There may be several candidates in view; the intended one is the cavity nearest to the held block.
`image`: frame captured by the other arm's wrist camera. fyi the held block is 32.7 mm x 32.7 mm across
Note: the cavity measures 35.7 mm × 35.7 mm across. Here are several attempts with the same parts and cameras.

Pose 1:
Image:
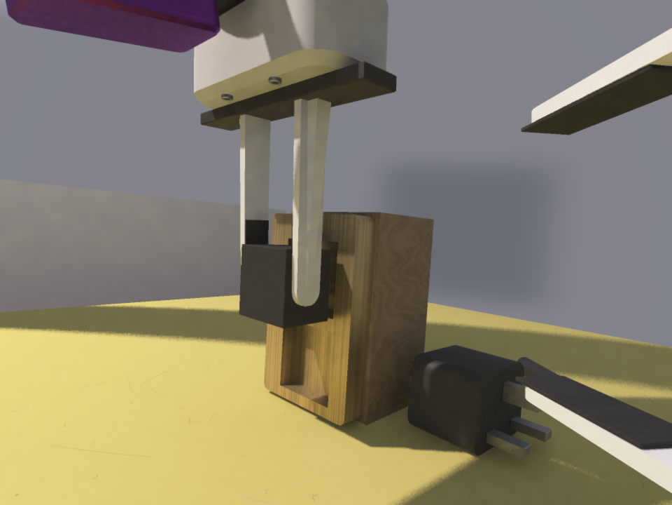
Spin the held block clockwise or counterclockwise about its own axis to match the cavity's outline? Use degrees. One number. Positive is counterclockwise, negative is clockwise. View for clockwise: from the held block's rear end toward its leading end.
0
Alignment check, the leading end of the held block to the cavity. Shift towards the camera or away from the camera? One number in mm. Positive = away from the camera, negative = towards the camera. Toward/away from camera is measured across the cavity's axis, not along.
1.5
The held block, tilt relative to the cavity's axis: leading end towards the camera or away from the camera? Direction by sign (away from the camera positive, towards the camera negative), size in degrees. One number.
0
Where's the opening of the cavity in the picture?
(309, 276)
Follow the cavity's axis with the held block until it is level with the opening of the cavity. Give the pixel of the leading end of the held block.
(311, 280)
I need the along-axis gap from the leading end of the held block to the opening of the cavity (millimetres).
3.9 mm

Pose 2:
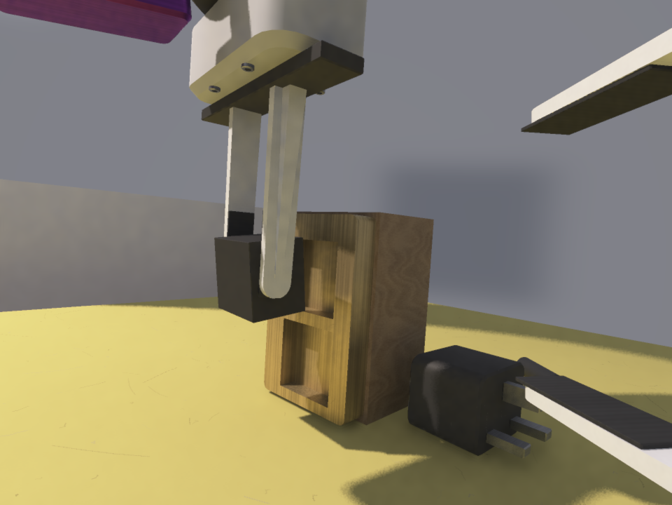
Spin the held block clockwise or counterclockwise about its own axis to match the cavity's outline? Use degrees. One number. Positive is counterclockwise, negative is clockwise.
0
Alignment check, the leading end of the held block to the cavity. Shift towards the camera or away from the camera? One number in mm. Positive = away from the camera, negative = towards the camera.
-1.5
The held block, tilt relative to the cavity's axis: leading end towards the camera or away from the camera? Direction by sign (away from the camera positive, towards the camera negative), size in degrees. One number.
-7
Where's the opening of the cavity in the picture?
(309, 276)
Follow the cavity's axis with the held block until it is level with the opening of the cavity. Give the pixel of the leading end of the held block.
(307, 269)
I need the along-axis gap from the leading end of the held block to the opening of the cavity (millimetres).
14.6 mm

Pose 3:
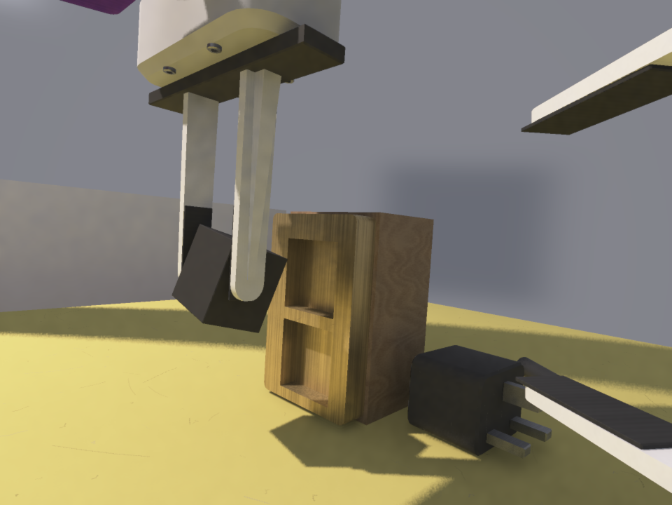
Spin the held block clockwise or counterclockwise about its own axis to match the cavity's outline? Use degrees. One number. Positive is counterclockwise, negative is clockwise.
10
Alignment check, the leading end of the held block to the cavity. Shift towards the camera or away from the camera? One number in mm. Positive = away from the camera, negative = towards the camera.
-2.8
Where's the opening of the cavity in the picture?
(309, 276)
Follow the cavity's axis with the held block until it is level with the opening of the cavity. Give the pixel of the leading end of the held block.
(305, 281)
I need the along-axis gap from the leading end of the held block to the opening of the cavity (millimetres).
30.7 mm

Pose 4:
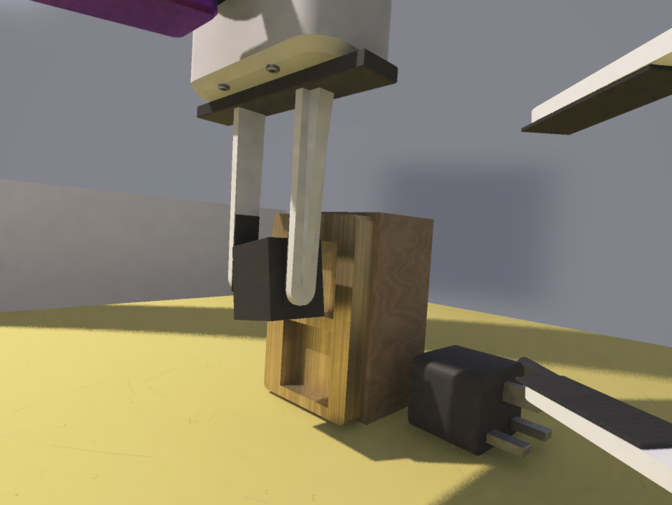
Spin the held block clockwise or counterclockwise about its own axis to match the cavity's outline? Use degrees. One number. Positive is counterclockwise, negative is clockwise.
-10
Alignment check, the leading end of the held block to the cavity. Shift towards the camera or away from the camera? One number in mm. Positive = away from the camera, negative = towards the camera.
7.2
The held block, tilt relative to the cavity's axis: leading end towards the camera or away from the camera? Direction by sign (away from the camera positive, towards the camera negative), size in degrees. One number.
-7
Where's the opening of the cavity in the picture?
(309, 276)
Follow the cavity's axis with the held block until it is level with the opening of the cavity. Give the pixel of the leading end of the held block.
(319, 279)
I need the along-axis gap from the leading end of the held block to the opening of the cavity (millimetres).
11.5 mm

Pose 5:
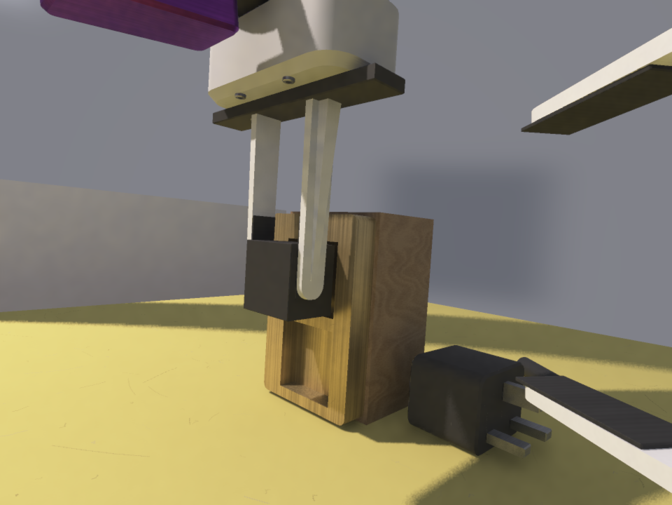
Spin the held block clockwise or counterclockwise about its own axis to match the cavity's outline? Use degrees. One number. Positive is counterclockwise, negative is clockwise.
0
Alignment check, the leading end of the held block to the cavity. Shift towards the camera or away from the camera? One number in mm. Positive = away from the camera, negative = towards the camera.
0.0
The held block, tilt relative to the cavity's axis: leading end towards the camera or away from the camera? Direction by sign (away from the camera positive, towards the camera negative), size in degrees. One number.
0
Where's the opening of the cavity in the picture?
(309, 276)
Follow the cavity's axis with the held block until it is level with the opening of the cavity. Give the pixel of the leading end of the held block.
(309, 276)
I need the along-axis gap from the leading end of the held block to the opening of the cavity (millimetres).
0.1 mm

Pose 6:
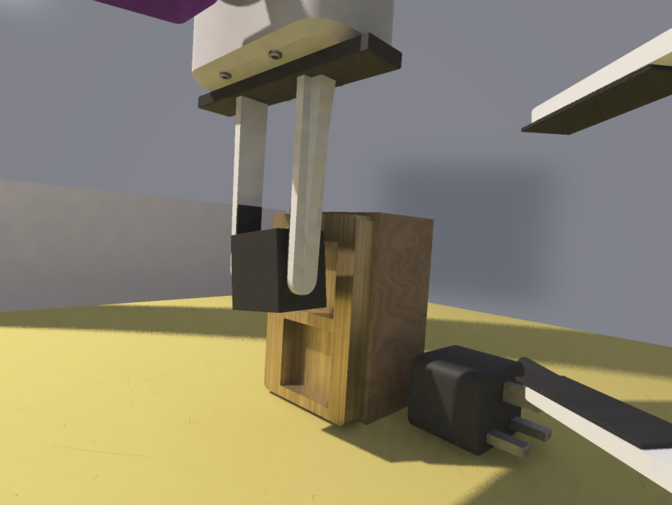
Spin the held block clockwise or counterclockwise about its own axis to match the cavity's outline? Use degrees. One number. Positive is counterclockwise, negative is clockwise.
-8
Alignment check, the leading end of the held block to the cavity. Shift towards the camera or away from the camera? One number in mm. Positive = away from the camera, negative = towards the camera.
7.3
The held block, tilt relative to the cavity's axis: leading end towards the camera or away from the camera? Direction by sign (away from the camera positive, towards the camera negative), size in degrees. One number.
0
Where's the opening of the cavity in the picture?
(309, 276)
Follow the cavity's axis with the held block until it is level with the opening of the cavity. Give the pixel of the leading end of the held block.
(319, 269)
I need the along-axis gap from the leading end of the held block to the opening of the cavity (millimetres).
12.0 mm

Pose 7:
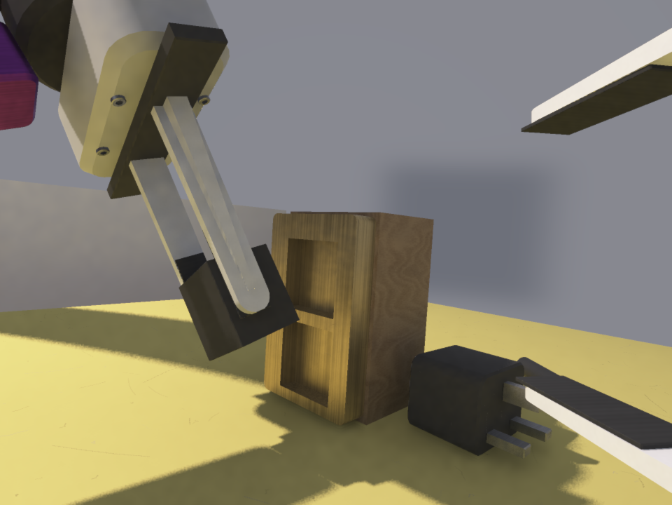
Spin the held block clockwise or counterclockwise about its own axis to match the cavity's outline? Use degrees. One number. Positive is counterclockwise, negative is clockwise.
-26
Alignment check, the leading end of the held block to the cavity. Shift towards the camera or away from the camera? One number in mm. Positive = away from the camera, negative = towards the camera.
7.2
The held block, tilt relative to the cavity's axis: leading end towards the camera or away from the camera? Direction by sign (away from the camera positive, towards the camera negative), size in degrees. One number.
-4
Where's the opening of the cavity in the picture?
(309, 276)
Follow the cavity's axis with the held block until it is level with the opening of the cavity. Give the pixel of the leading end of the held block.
(320, 288)
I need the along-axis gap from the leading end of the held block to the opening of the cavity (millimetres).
32.8 mm

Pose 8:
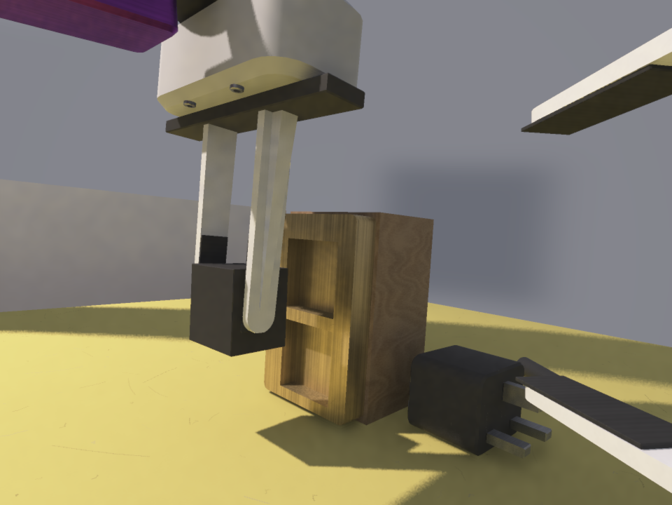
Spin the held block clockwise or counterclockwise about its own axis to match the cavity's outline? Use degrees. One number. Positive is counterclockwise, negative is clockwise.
-2
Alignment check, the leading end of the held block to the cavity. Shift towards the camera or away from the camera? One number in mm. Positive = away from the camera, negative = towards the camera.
-1.9
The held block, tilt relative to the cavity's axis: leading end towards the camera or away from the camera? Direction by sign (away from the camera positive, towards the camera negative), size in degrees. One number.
0
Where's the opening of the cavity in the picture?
(309, 276)
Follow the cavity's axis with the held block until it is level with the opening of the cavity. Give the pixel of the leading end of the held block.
(308, 298)
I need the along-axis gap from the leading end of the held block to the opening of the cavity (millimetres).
26.8 mm
